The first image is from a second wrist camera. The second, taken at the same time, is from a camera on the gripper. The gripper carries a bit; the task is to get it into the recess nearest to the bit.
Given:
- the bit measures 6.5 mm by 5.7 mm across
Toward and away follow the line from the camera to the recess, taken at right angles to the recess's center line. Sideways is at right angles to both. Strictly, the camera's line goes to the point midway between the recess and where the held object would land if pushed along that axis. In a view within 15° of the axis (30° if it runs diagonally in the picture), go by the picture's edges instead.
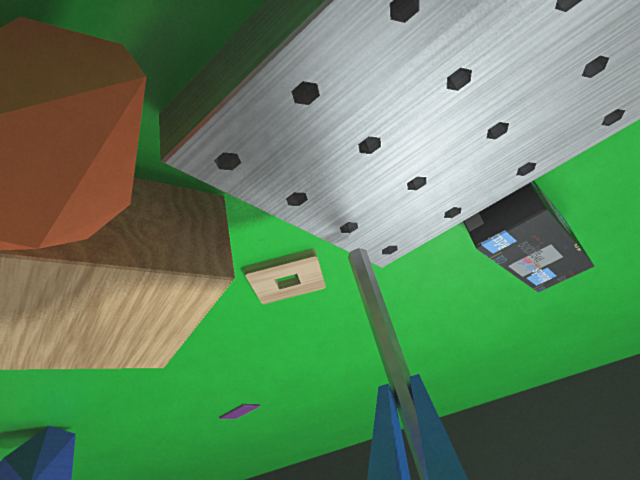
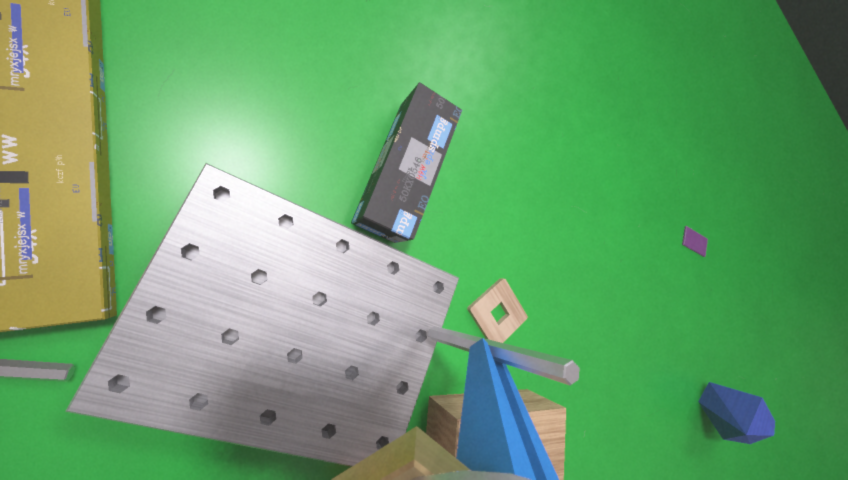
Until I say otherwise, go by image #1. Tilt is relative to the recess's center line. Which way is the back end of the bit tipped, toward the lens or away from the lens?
Away from the lens
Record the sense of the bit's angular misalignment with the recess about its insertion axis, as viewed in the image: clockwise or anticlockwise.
clockwise
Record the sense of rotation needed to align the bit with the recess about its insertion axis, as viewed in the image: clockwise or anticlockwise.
anticlockwise
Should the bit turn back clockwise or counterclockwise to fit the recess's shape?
counterclockwise
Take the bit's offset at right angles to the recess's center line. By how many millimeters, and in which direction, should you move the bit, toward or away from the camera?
4 mm toward the camera
